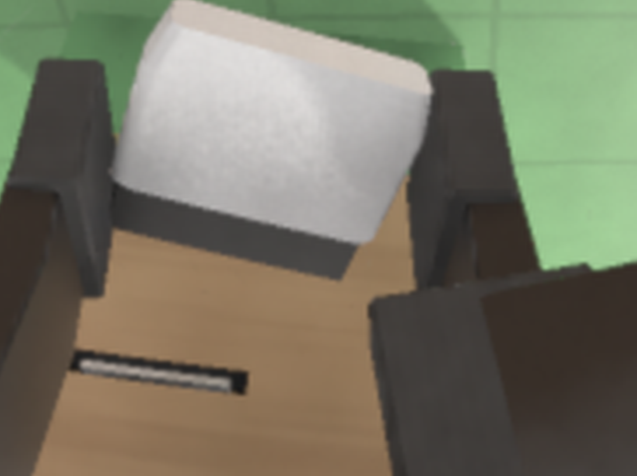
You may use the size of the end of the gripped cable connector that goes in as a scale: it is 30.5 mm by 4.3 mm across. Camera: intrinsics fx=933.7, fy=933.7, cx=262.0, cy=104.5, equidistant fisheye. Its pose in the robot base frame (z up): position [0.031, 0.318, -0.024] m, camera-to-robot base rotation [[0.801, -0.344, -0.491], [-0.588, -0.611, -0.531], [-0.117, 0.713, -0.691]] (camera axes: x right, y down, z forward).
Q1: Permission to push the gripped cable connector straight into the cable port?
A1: Not yet. Swing the gripped cable connector's rear end 19° left and 11° to the near side, pivoting on its leading end. Twist it 5° clockwise, as seen from its rear end. Shift the gripped cable connector 11.8 mm left and 4.7 mm to the far side. Then push it straight in.

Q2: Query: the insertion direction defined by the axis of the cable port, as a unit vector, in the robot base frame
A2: [-0.61, -0.80, 0.00]

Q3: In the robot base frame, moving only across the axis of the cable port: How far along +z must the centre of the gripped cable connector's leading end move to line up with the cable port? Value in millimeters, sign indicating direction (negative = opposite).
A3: -1.7

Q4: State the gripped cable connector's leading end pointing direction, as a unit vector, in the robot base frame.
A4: [-0.77, -0.58, 0.26]

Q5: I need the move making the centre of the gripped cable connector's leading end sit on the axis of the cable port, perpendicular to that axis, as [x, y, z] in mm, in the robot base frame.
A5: [-10.0, 7.6, -1.7]

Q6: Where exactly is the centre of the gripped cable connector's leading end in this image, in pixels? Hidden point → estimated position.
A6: (225, 245)

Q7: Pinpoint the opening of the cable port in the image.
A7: (153, 371)

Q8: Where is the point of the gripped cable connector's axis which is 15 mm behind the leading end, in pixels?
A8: (262, 151)

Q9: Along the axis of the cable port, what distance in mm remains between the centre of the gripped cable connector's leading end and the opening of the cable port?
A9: 40.4 mm

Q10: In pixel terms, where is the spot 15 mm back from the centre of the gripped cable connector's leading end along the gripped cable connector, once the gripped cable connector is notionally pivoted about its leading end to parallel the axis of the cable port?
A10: (223, 168)

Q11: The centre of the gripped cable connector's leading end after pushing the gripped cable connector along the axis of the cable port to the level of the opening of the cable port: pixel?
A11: (229, 390)
